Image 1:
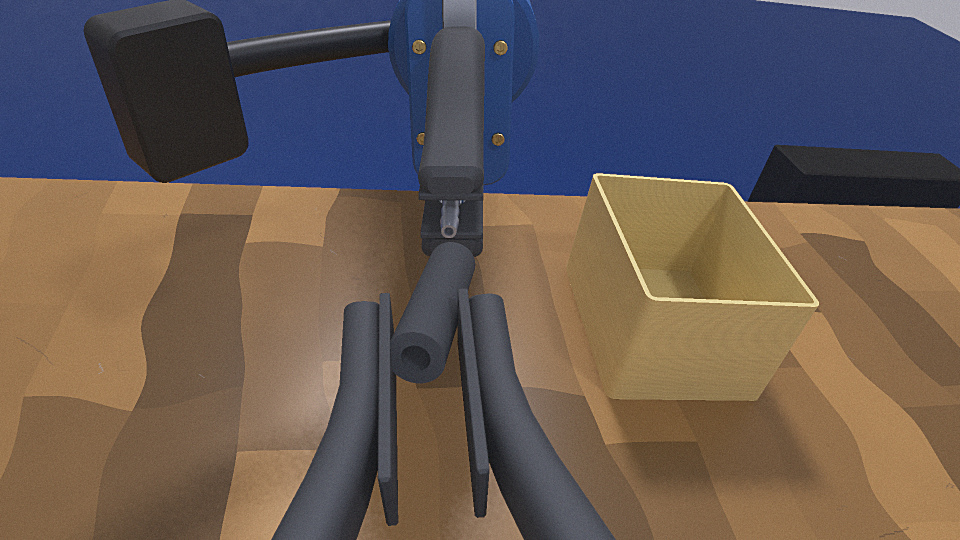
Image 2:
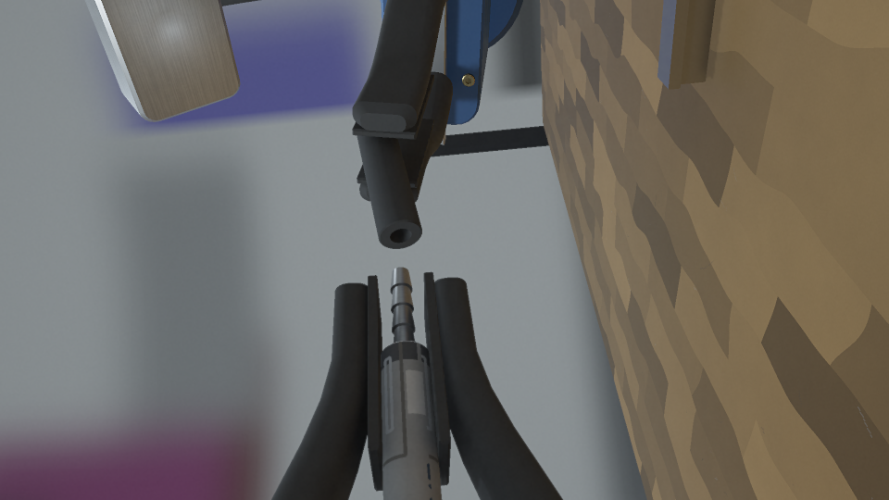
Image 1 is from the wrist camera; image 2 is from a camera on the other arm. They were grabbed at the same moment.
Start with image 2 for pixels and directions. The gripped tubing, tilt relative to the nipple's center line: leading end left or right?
Right

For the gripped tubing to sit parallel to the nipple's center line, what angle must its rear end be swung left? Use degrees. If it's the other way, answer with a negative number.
-8

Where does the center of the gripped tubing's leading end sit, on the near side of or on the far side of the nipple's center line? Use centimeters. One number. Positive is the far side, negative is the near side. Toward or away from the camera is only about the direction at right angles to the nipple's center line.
0.13

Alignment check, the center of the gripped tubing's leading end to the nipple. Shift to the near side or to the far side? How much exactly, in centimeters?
Near side, 0.13 cm

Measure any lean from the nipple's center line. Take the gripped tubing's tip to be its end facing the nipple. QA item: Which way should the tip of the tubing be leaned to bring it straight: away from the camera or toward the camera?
The tip should be leaned 7° toward the camera.

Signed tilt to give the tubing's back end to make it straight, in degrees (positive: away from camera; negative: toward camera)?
+7°

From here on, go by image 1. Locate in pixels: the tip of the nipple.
(448, 231)

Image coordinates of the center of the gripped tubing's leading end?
(452, 262)

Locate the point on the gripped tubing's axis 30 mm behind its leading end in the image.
(425, 332)

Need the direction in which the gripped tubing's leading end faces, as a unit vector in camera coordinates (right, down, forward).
[0.12, -0.43, 0.89]

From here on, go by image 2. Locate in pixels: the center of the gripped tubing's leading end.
(400, 235)

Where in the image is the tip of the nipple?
(400, 272)

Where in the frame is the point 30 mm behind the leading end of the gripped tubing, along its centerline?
(379, 147)

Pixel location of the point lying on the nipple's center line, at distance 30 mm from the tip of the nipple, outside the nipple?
(395, 183)

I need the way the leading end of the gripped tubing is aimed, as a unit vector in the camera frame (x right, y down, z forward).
[0.23, 0.78, -0.59]

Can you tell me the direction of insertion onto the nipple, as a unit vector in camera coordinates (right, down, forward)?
[0.09, 0.71, -0.70]

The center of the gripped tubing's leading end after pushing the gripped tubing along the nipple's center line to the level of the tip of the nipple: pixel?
(403, 277)

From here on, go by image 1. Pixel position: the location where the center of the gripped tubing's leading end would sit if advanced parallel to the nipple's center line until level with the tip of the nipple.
(454, 233)

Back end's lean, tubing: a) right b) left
b

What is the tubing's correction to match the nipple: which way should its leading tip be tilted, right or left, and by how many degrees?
Left, 8 degrees

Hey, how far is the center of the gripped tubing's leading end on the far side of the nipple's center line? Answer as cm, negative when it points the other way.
0.04
